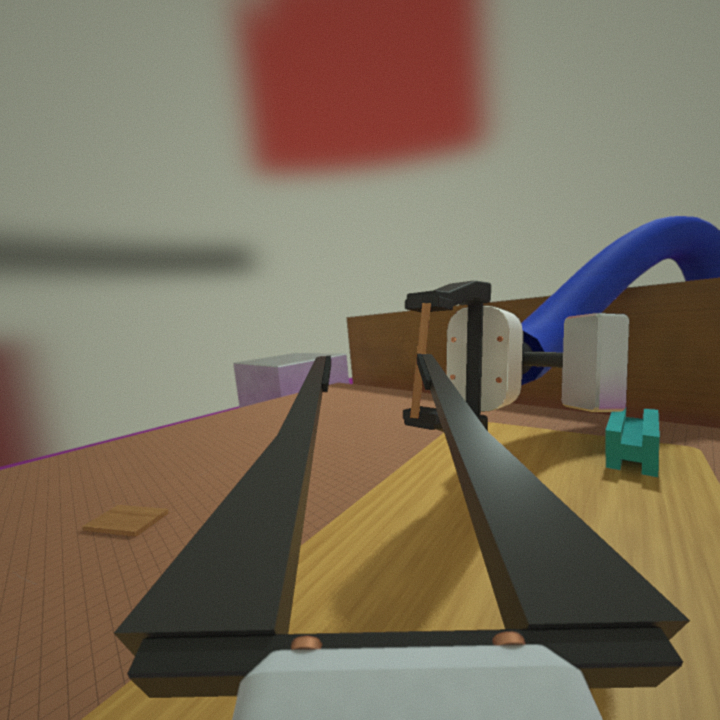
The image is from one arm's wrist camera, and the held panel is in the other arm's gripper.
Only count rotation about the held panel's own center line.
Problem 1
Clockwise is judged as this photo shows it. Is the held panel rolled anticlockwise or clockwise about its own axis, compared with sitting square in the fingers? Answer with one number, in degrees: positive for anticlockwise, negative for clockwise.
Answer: -5
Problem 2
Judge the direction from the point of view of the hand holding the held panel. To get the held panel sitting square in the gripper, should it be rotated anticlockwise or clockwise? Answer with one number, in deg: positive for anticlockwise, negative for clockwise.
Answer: -5
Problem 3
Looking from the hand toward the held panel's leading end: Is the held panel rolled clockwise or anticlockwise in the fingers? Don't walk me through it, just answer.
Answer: Anticlockwise
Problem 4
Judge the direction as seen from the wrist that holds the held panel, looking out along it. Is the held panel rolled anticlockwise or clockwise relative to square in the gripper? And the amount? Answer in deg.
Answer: 5° anticlockwise
